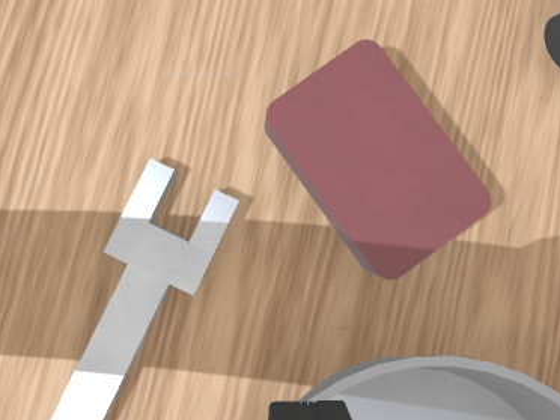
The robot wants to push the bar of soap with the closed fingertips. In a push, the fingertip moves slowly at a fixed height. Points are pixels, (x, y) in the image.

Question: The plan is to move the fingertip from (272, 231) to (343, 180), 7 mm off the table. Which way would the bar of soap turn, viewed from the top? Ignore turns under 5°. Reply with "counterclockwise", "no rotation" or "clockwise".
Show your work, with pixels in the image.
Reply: In the image, it goes mostly right.
The center of mass is at (371, 161).
The push's line passes through the center of mass.
Pushing right, through the center of mass, slides it with almost no turn.
Answer: no rotation
